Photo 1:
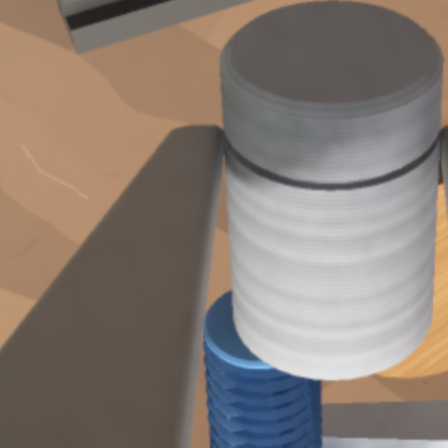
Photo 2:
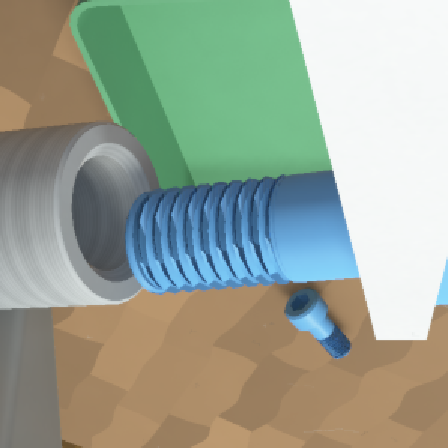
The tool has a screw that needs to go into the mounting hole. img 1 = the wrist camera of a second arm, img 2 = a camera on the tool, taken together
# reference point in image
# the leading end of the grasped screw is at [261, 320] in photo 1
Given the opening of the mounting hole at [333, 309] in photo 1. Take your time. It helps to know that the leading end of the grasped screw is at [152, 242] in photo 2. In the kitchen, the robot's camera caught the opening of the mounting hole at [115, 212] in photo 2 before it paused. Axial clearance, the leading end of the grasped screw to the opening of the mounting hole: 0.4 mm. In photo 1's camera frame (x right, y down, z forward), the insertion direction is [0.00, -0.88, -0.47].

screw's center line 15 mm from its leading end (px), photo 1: [265, 425]
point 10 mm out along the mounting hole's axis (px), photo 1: [333, 384]
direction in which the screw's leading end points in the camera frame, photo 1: [0.01, -0.86, -0.51]
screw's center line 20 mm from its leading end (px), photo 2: [315, 226]
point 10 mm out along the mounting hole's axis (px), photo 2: [197, 206]
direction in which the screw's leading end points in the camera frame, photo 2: [-0.95, 0.10, 0.30]
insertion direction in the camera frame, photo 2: [-0.95, 0.07, 0.32]
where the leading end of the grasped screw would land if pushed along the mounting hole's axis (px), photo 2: [149, 242]
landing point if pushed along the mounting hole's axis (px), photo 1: [261, 317]

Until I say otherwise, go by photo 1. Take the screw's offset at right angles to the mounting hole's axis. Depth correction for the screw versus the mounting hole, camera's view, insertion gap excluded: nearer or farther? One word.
farther

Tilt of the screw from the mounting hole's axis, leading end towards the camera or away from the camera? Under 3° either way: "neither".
neither

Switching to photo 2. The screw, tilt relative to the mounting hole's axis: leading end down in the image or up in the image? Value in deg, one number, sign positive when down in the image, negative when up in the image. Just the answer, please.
+2

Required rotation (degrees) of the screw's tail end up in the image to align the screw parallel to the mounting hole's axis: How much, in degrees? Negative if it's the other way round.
-2
